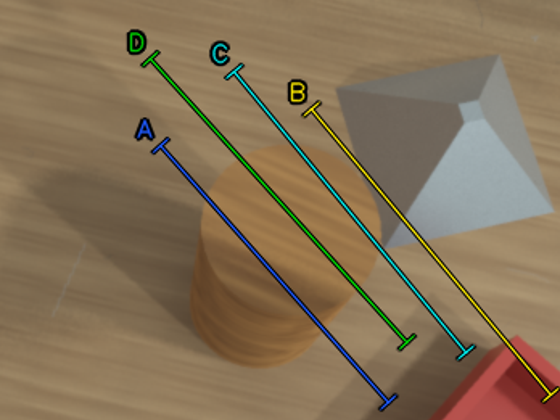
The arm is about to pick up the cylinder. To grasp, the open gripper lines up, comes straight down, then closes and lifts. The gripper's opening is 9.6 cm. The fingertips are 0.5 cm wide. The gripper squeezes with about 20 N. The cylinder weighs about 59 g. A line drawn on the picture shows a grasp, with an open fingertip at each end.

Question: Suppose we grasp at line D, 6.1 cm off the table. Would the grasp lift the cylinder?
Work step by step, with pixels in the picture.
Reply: Open fingertips: (150, 58) and (406, 342)
Way in: clear.
The fingers overlap it by 0.7 cm from their tips.
Width at the pads: 4.1 cm
Once gripped, the pads press on it about 10° from head-on.
Weight: about 59 g
Center of mass: (272, 269), 0.5 cm horizontally from the middle of where it's gripped
The pads can hold that.
Answer: Yes.
